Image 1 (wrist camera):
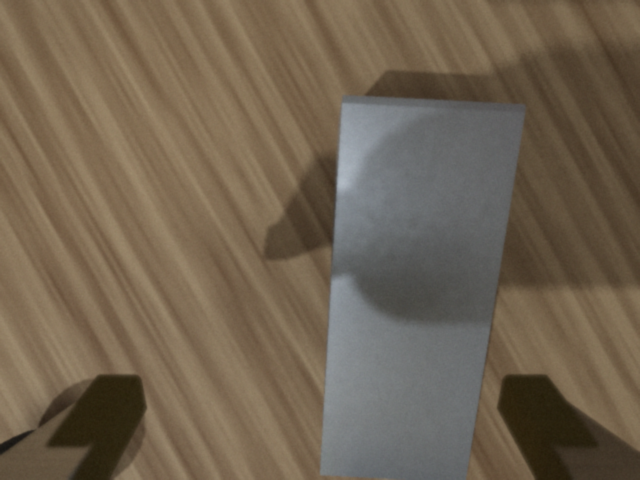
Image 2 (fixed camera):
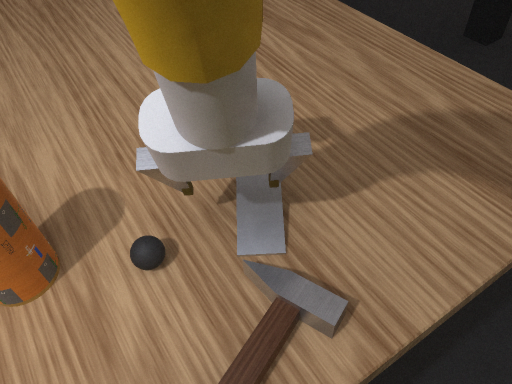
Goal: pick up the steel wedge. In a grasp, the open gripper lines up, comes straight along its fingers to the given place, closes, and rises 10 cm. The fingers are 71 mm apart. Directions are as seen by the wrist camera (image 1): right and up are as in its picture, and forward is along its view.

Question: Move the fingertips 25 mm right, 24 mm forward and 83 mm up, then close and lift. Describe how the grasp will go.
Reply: The fingers miss it, and close on air.
